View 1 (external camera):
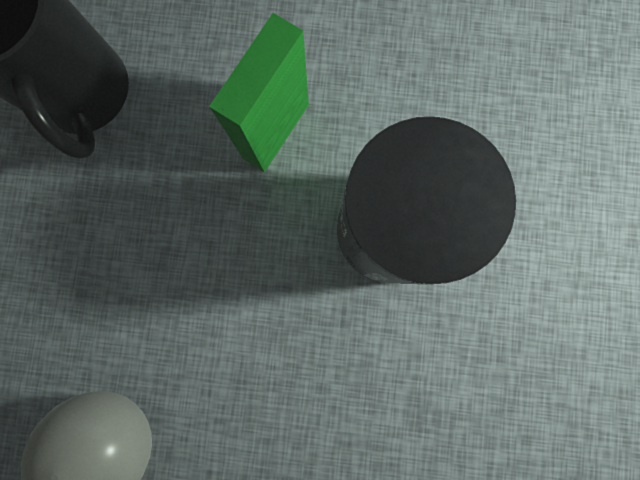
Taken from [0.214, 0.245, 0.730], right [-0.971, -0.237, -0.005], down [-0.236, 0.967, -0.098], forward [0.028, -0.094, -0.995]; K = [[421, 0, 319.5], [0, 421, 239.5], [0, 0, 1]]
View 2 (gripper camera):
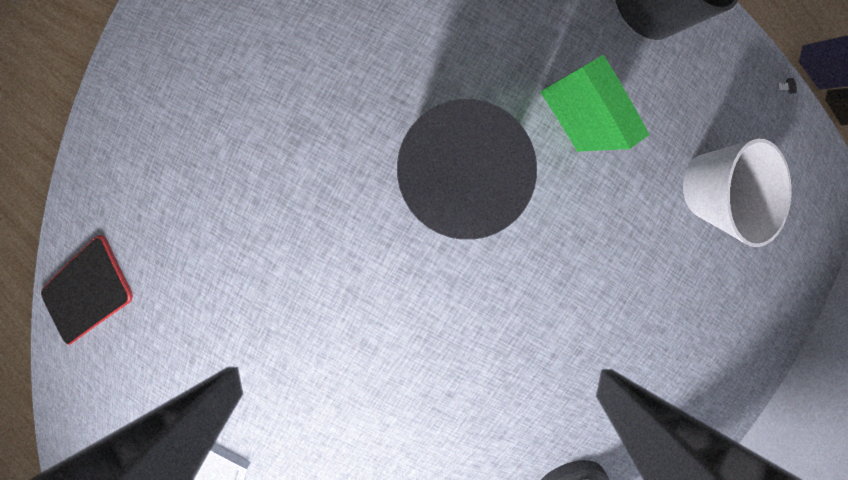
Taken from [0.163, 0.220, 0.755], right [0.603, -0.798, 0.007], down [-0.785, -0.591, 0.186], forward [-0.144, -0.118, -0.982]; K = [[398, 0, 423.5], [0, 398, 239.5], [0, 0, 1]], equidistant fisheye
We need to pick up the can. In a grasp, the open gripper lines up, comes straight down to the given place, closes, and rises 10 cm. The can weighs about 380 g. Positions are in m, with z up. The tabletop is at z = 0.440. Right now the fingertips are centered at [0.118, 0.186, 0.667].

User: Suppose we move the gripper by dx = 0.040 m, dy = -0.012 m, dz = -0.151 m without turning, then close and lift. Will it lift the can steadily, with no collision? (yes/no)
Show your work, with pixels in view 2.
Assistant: Open fingertips: [395, 218] and [553, 219]
Their height above the table: 0.076 m
Way in: clear.
The fingers overlap it by 0.034 m from their tips.
They meet a corner or a slope.
That's too steep for friction to hold.
Answer: no

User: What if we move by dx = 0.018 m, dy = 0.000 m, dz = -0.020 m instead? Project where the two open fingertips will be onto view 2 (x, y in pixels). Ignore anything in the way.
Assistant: [292, 309] and [610, 308]

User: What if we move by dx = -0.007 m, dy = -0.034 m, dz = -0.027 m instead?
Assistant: [343, 411] and [612, 401]

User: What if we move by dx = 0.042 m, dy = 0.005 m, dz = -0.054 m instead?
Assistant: [343, 222] and [601, 225]

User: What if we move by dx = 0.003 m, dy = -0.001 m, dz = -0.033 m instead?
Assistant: [283, 330] and [568, 331]
